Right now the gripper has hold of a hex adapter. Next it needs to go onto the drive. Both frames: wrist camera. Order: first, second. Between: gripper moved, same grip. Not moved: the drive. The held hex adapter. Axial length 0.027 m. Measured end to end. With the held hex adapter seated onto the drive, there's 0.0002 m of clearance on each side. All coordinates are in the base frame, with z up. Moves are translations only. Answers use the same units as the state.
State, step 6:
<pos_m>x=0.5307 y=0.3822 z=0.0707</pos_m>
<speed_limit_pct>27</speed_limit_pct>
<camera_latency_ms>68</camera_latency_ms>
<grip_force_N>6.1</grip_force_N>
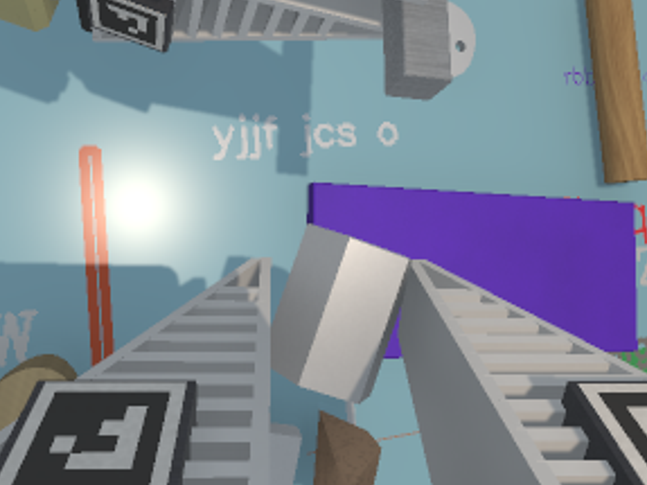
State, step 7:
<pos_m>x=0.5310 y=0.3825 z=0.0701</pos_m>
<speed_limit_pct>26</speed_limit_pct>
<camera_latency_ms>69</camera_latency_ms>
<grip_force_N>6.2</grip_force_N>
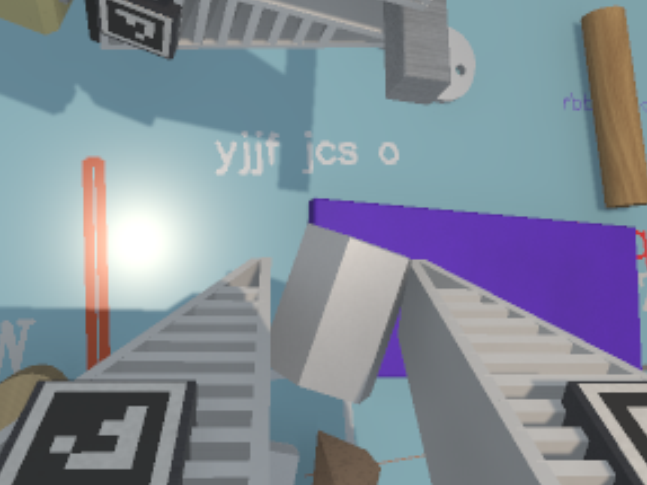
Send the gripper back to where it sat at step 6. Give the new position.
x=0.5307 y=0.3822 z=0.0707
